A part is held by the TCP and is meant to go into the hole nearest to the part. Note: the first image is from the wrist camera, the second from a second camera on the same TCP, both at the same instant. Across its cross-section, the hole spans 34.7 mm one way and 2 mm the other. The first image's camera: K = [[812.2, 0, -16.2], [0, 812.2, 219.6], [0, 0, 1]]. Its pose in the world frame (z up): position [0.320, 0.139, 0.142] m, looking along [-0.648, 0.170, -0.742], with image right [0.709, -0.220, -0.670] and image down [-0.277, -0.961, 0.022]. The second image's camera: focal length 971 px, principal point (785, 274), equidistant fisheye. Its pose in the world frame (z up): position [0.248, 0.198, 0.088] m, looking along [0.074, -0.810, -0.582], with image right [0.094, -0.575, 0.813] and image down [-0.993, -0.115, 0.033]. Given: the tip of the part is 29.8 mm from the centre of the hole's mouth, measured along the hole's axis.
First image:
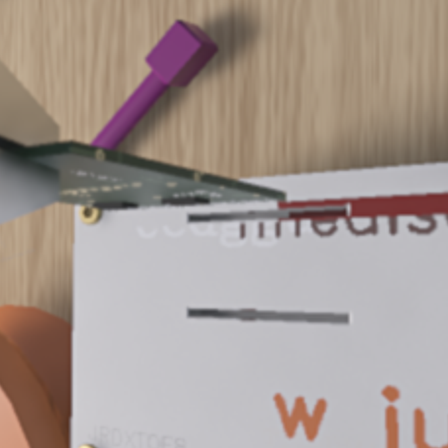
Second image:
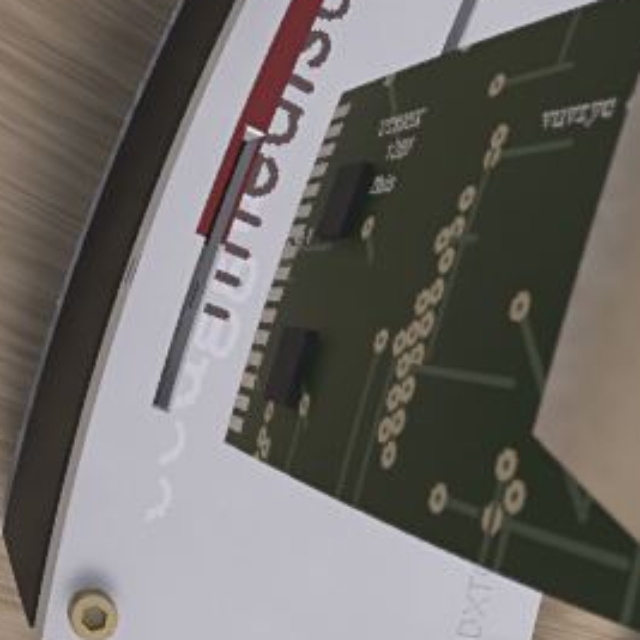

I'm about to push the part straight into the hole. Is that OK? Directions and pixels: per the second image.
Yes. It's lined up and straight, so slide it straight in.
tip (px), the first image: (195, 202)
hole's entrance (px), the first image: (262, 214)
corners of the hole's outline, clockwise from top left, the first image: (188, 213), (347, 205), (347, 215), (188, 222)
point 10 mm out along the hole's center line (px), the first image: (241, 210)
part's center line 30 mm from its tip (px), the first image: (104, 185)
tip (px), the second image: (285, 264)
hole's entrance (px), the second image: (204, 266)
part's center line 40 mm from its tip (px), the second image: (523, 258)
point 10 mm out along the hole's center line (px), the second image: (226, 265)
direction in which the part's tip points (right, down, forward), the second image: [-0.76, 0.00, 0.65]
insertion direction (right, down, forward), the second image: [-0.76, 0.00, 0.65]
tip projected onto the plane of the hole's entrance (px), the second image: (205, 266)
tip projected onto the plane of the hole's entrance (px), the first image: (262, 215)
